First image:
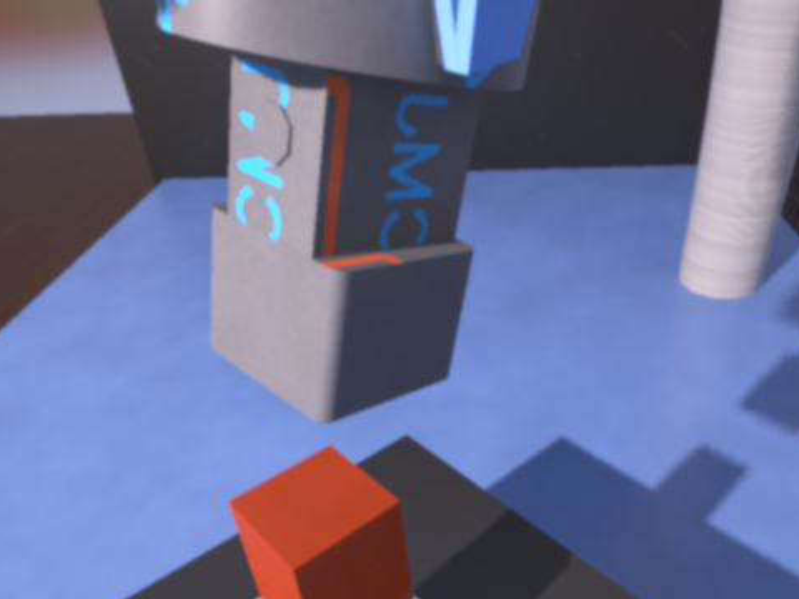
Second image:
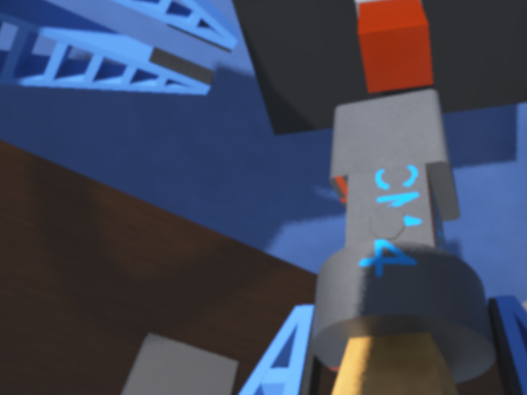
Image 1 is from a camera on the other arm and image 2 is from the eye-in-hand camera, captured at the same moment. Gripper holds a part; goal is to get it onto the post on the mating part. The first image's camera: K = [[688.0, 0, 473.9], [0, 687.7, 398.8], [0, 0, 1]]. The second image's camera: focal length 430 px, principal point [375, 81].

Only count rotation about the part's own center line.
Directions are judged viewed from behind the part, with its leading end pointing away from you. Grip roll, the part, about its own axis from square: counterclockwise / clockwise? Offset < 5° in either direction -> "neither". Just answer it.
counterclockwise
